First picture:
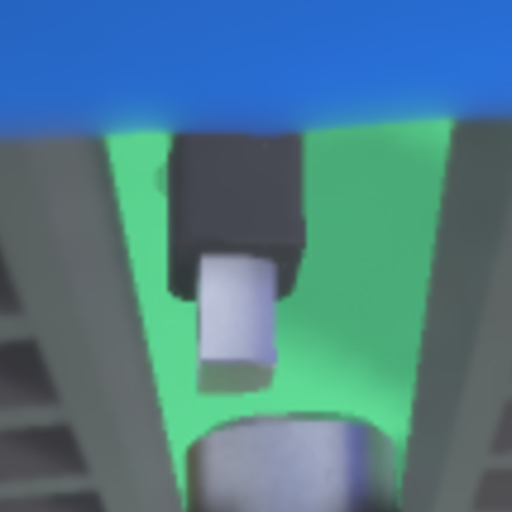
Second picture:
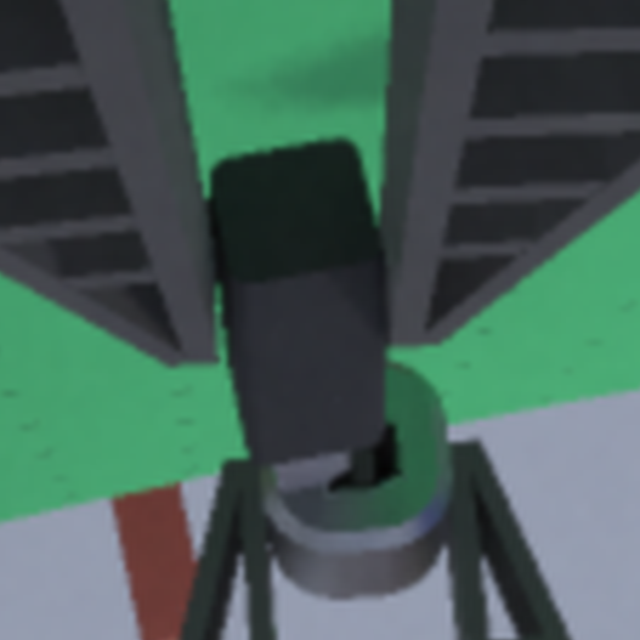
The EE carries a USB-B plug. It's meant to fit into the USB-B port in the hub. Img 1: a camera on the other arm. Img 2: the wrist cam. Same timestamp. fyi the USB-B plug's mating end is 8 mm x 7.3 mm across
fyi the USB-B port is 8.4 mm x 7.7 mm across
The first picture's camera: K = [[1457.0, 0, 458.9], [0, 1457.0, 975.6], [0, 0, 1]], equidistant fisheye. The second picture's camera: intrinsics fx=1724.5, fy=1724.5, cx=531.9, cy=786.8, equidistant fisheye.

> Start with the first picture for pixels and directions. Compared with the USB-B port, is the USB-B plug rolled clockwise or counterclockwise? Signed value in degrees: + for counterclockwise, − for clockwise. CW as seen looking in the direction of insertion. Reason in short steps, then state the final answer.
Across its tip, its midline runs from [198, 378] to [273, 378]
Matched to the USB-B port, that would run from [198, 380] to [273, 376]
So it's rolled about 8° counterclockwise
Answer: +8

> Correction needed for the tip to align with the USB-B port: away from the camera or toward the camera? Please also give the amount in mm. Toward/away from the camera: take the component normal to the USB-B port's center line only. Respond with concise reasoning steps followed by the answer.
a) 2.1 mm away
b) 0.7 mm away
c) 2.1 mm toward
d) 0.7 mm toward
The first picture: tip at [236, 378], USB-B port at [296, 444]
The second picture: tip at [308, 450], USB-B port at [362, 452]
Let g be the gap along the axis, d the offset away from the first picture's camera, and s the offset to the right in the first picture
s ≈ -5.7 mm
In the first picture it looks 6.9 mm out along the axis: 0.94 g - 0.34 d - 0.01 s = 6.9
In the second picture it looks 0.2 mm out along the axis: 0.4 g + 0.91 d + 0.09 s = 0.2
Solving: g = 6.5 mm, d = -2.1 mm
Answer: a
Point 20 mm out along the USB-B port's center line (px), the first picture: [290, 265]
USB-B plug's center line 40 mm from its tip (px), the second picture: [296, 240]
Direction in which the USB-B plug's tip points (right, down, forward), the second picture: [-0.10, 0.24, 0.97]
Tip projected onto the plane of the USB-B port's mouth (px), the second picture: [309, 475]
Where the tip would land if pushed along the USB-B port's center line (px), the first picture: [238, 440]
